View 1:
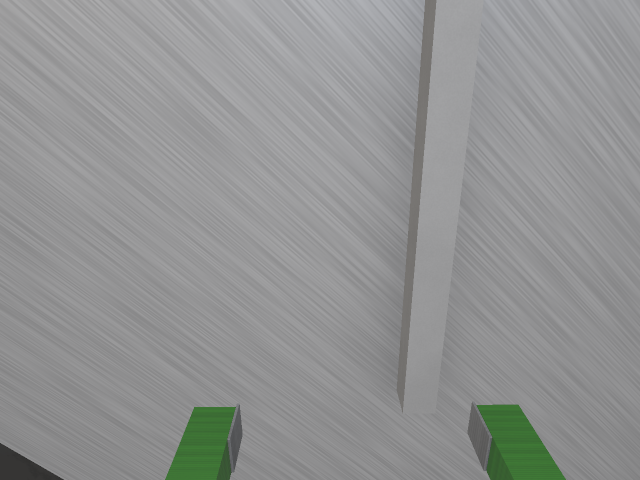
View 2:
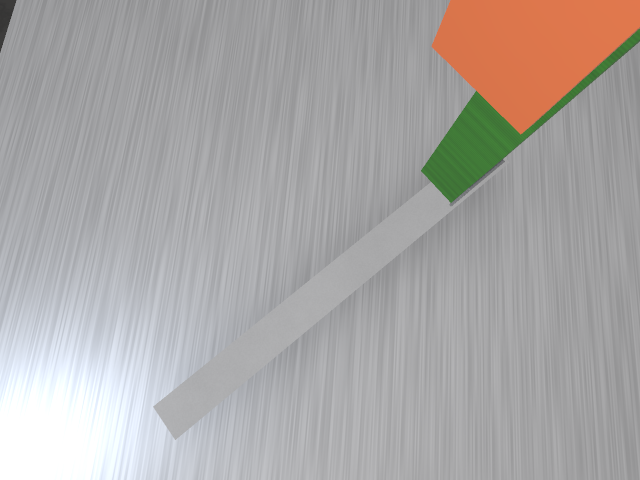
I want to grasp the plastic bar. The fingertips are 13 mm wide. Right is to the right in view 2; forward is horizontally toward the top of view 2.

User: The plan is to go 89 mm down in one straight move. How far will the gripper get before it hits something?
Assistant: About 79 mm
